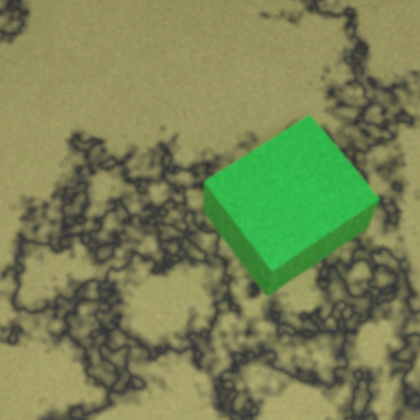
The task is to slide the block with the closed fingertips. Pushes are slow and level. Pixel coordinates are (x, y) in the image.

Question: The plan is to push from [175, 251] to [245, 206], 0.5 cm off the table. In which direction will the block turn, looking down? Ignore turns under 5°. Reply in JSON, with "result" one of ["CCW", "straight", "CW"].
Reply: {"result": "CW"}
